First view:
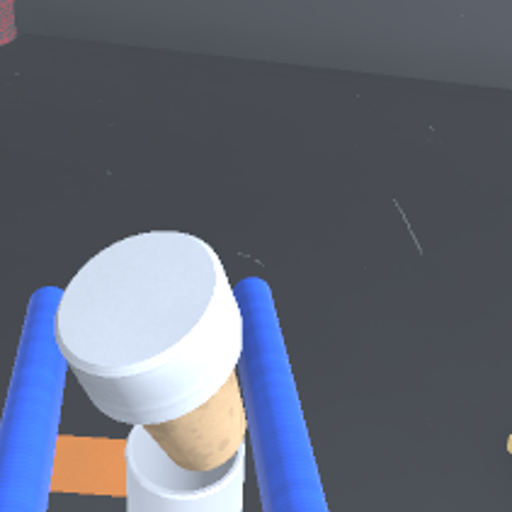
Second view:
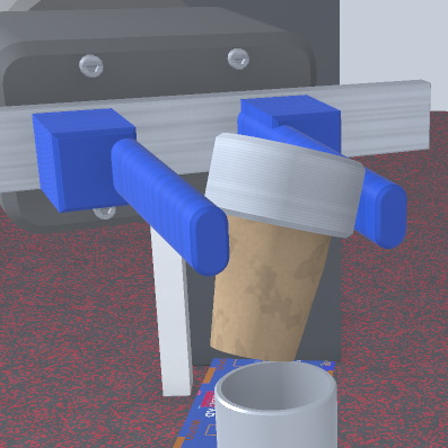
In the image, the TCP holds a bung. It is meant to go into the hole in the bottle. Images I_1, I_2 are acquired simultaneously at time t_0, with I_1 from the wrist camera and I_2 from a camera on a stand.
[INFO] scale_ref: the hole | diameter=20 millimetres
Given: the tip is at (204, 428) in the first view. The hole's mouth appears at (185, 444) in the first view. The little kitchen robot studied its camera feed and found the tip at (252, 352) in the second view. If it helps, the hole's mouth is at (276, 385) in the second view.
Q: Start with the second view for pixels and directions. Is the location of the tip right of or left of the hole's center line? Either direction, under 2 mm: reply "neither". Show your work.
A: Tip at (252, 352), hole at (276, 385)
Gap along the axis ≈ 6.4 mm
Pushed straight in, it lands at (253, 383)
Its miss has a component of 22.1 px left
Scale that way ≈ 5.46 px/mm
Offset = 22.1 / 5.46 = 4.0 mm
Final answer: Left
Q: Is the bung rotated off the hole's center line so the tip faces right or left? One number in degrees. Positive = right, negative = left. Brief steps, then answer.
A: Tip at (252, 352)
30 mm back along its center line: (284, 192)
If it were straight, that would be at (246, 195)
The difference has a component of 38.0 px right
At about 5.71 px/mm, that's 38.0 / 5.71 = 6.7 mm
Its top leans asin(6.7 / 30) = 13° that way, so its tip points left
Final answer: -13
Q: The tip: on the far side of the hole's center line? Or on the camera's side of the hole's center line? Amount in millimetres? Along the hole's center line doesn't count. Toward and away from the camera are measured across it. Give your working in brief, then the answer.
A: The second view: tip at (252, 352), hole at (276, 385)
The first view: tip at (204, 428), hole at (185, 444)
Let g be the gap along the axis, d the offset away from the second view's camera, and s the offset to the right in the second view
s ≈ -4.1 mm
In the second view it looks 6.3 mm out along the axis: 0.9 g + 0.45 d + 0.01 s = 6.3
In the first view it looks 2.6 mm out along the axis: 0.68 g - 0.71 d + 0.21 s = 2.6
Solving: g = 6.4 mm, d = 1.3 mm
Final answer: 1.3 mm to the far side
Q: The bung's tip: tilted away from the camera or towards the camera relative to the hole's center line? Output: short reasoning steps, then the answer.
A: If it were straight, the bung would be seen about 65° from end-on
It's seen about 82° from end-on
Its top leans 82 - 65 = 17° away from the camera, so its tip points towards the camera
Final answer: Towards
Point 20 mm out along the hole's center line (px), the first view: (185, 360)
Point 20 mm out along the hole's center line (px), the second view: (273, 285)
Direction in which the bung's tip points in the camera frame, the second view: [-0.20, 0.98, 0.06]
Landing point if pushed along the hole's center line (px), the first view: (204, 454)
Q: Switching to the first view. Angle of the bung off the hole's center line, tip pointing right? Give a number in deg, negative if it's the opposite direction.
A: +17
